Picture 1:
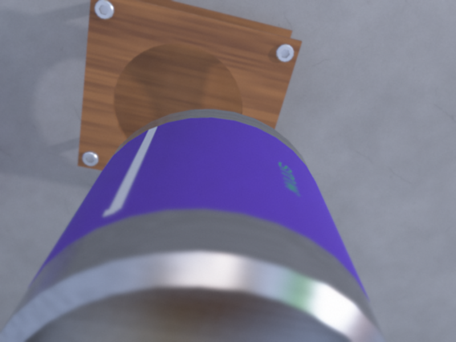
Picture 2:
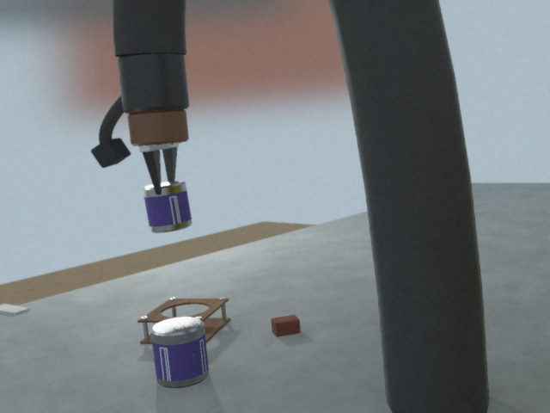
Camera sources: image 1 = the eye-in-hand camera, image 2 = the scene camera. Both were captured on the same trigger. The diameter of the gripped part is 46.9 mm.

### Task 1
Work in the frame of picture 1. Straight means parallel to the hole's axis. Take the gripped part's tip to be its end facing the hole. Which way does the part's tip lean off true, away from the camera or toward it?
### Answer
Away
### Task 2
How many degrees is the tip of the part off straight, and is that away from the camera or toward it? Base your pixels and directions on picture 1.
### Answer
3°, away from the camera
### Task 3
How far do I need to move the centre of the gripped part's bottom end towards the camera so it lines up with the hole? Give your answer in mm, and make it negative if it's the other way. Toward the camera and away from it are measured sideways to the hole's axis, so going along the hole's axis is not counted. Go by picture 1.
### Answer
-11.0
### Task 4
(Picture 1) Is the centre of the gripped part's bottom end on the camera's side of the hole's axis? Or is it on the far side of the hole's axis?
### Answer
Camera's side
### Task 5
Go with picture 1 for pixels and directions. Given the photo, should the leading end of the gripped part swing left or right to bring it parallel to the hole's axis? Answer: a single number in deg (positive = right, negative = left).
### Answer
-2
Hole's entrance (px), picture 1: [178, 109]
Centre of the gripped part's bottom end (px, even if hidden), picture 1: [208, 210]
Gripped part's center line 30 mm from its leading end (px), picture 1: [201, 310]
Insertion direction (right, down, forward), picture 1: [-0.03, -0.47, 0.88]
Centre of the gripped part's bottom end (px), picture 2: [171, 228]
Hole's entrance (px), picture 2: [185, 309]
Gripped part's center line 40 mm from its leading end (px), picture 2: [165, 192]
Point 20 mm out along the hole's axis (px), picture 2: [183, 291]
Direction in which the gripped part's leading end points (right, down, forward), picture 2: [0.14, 0.98, 0.14]
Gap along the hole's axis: 88.7 mm
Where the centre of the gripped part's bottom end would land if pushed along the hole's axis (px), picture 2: [180, 306]
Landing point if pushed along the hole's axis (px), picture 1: [212, 88]
